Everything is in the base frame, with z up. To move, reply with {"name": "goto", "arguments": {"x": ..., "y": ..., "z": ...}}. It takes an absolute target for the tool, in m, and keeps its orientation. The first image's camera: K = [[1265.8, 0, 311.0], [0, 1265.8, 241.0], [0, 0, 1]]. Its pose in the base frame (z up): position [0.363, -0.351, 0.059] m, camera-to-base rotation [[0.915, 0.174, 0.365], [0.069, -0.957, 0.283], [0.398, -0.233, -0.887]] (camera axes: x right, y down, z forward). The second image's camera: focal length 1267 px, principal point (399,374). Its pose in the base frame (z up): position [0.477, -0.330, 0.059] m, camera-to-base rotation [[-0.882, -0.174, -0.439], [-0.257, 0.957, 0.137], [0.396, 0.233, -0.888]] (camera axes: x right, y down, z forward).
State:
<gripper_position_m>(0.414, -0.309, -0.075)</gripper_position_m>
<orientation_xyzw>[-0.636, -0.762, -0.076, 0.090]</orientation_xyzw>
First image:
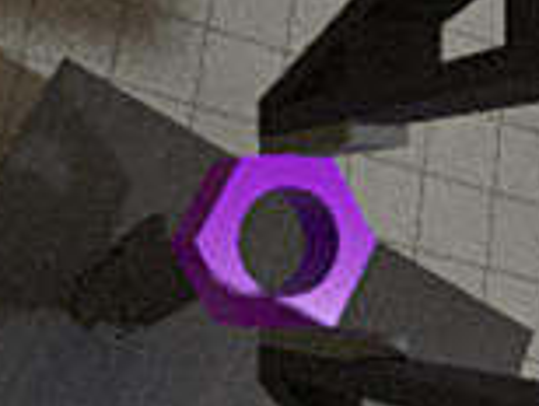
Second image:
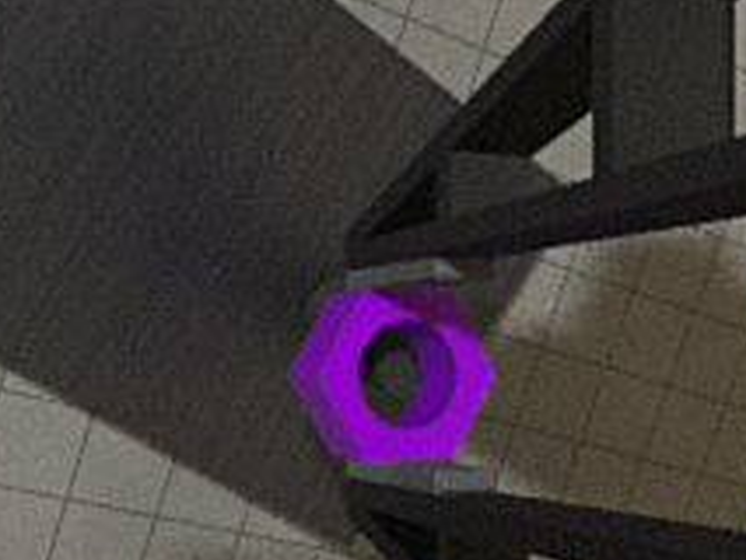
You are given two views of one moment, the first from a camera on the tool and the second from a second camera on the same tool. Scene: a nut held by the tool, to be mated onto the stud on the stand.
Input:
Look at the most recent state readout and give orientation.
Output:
[-0.636, -0.762, -0.076, 0.090]

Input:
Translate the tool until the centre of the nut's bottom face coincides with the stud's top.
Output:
{"name": "goto", "arguments": {"x": 0.406, "y": -0.311, "z": -0.081}}

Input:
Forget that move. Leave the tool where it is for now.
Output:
{"name": "goto", "arguments": {"x": 0.414, "y": -0.309, "z": -0.075}}
